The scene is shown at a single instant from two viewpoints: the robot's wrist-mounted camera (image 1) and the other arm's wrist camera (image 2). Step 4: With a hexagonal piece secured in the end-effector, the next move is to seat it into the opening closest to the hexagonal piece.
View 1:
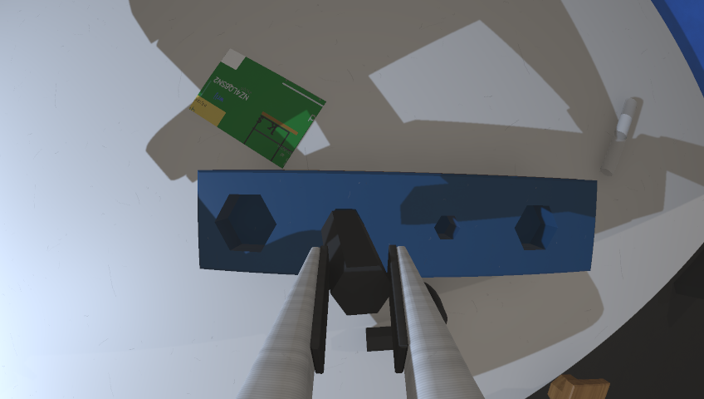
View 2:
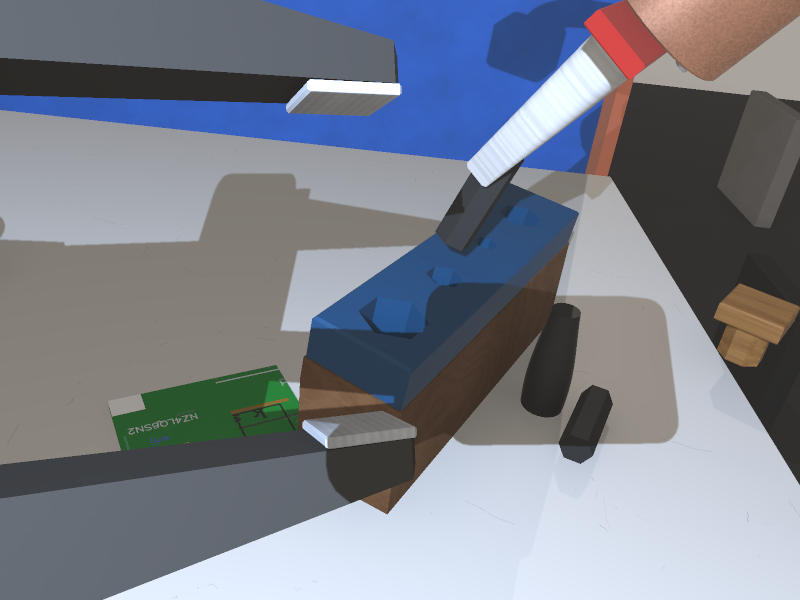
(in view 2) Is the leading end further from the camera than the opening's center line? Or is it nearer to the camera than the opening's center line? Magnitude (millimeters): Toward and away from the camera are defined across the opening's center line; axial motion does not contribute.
0.5 mm further
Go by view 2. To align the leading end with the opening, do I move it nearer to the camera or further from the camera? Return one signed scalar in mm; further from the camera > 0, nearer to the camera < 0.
-0.5
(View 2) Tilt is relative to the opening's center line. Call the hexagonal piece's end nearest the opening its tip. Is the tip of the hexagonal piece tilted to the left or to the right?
The tip is tilted to the left.
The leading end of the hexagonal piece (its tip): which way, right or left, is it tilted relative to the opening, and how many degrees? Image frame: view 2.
Left, 15°
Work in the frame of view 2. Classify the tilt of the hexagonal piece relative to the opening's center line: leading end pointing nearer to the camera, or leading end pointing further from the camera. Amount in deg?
4° nearer
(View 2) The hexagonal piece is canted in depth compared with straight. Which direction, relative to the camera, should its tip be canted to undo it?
Away from the camera
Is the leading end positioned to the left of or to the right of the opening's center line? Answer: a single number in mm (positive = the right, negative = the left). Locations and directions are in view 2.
-1.4
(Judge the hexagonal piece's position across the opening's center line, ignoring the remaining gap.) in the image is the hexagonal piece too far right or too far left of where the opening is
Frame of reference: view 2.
too far left
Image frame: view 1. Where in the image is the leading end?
[343, 228]
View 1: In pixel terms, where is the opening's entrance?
[345, 226]
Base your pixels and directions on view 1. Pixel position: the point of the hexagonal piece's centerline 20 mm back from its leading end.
[350, 250]
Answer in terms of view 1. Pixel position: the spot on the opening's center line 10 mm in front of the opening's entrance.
[344, 229]
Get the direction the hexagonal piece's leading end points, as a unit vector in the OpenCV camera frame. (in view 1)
[-0.13, -0.28, 0.95]
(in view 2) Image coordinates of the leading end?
[451, 239]
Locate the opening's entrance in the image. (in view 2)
[444, 276]
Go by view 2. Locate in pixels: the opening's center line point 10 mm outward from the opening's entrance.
[449, 257]
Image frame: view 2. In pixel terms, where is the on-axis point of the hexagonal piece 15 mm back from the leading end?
[469, 211]
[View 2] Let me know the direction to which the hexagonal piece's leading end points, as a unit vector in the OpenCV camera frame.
[-0.45, 0.74, 0.50]
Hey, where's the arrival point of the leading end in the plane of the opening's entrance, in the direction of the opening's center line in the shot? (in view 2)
[441, 275]
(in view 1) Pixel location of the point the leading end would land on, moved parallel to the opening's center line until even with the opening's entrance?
[345, 222]
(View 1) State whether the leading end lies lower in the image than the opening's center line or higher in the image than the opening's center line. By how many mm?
1.5 mm higher
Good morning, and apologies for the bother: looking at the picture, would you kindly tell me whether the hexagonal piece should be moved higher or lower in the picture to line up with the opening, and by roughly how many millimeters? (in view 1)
Lower, by 1.5 mm
